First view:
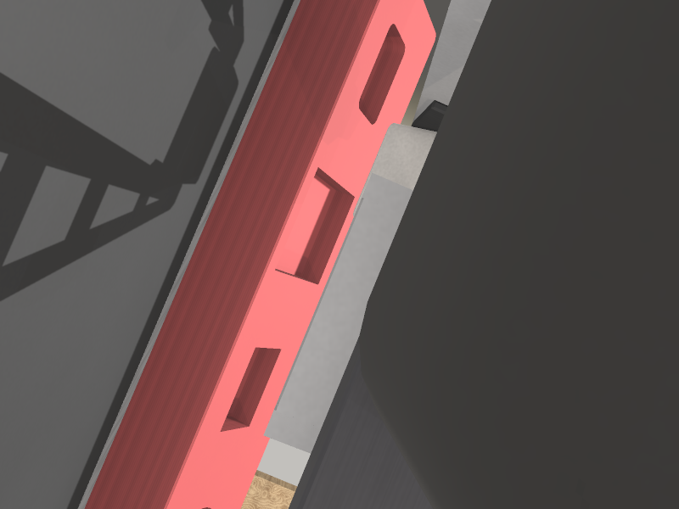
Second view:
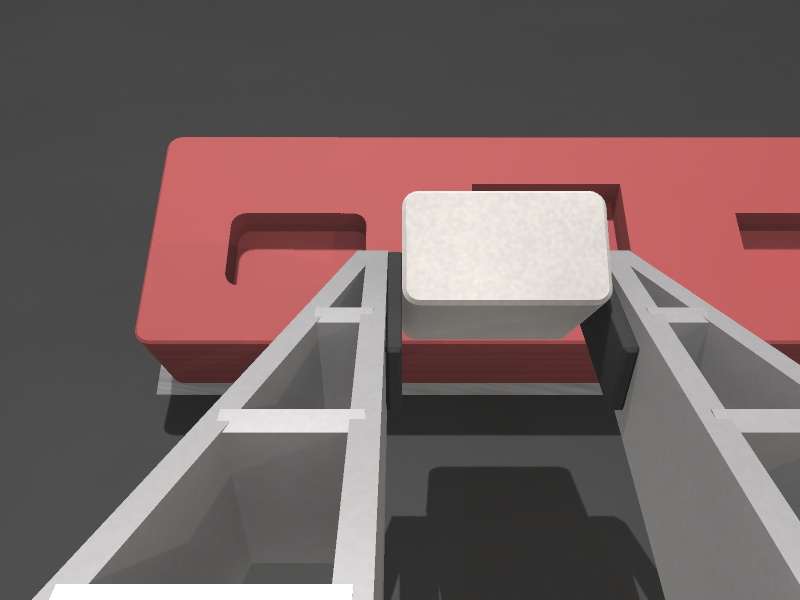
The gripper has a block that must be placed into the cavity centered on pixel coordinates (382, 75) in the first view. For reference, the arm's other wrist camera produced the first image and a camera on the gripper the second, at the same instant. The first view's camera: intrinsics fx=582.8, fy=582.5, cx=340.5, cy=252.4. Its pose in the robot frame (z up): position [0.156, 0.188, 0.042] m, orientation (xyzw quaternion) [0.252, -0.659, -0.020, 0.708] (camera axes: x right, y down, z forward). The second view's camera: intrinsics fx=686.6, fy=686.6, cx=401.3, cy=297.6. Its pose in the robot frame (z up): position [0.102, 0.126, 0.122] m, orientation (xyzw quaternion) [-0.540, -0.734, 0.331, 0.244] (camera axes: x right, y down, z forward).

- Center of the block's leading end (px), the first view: (383, 179)
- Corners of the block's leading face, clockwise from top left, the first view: (390, 122), (413, 145), (377, 232), (351, 216)
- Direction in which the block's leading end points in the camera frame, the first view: [-0.77, -0.30, 0.56]
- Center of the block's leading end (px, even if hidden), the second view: (484, 293)
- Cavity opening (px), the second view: (296, 248)
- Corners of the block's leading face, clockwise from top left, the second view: (405, 250), (561, 250), (566, 337), (405, 337)
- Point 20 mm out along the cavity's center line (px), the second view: (282, 195)
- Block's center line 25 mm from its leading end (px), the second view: (506, 245)
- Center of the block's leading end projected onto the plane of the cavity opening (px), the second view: (471, 342)
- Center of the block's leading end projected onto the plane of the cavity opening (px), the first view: (313, 156)
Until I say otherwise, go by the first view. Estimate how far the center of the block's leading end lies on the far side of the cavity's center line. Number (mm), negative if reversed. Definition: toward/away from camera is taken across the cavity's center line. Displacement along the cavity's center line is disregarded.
-31.1
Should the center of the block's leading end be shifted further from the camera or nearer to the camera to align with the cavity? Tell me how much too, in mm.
Further, 31.1 mm
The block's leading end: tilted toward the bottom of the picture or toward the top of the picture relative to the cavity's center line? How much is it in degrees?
Down, 3°
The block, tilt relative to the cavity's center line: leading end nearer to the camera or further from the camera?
Further
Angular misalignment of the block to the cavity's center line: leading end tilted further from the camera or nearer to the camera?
Further
